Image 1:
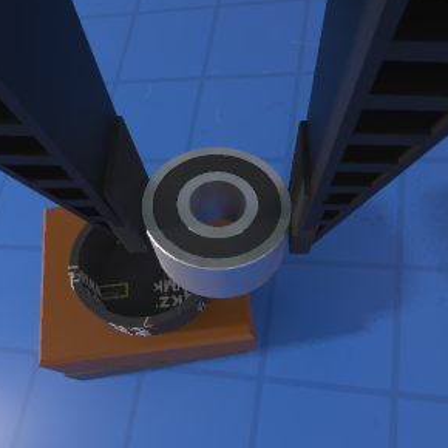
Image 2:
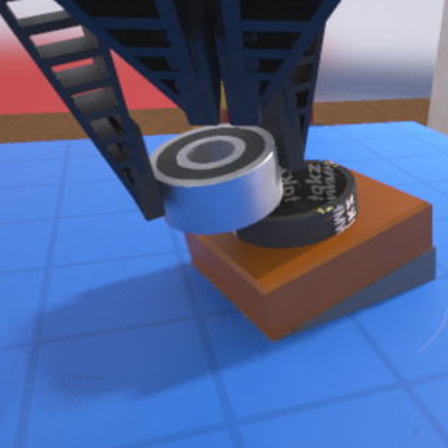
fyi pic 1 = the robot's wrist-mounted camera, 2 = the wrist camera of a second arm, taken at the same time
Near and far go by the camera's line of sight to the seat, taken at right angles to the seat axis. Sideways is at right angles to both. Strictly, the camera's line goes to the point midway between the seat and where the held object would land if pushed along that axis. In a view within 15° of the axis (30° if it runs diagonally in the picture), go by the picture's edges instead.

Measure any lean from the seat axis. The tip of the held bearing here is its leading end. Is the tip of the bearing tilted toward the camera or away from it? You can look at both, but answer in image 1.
toward
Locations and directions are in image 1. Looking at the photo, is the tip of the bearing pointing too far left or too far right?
It's pointing too far left.
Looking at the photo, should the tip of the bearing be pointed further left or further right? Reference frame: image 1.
It should be pointed further right.
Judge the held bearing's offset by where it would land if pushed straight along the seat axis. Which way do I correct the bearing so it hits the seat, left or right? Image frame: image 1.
left
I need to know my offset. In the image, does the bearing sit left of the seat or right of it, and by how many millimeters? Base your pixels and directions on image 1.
Right of it, 25 mm
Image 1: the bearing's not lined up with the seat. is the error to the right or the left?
to the right
